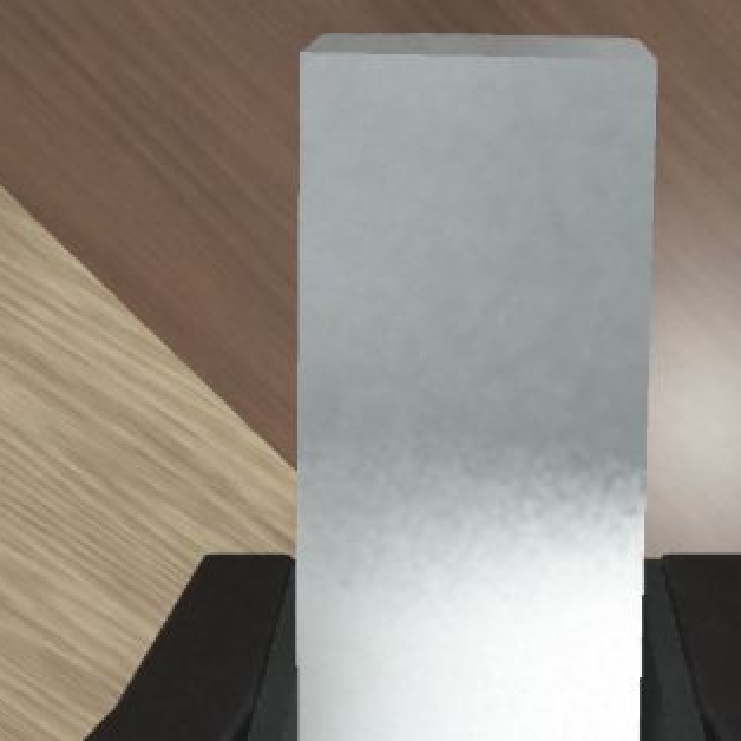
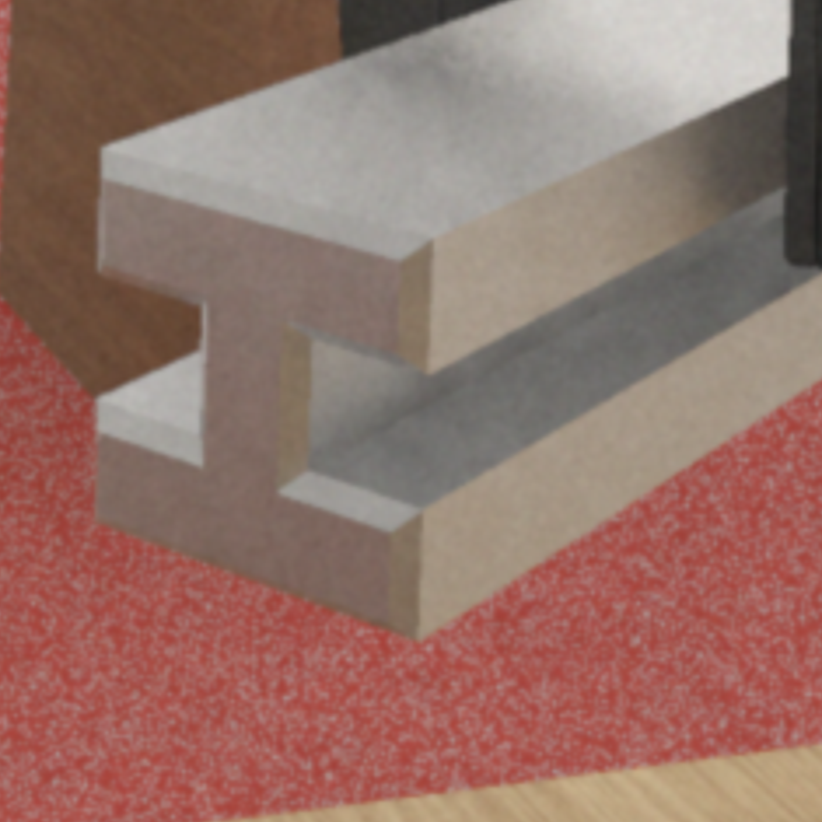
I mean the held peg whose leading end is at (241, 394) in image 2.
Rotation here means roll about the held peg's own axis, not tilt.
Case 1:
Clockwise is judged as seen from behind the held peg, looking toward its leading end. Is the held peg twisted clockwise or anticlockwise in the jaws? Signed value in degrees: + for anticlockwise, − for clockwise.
+6

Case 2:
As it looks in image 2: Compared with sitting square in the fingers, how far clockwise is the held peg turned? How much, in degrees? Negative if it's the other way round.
+6

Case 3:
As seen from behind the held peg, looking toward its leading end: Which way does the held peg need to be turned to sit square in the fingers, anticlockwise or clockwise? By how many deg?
6° clockwise

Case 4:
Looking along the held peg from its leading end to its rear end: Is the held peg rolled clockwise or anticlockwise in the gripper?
clockwise
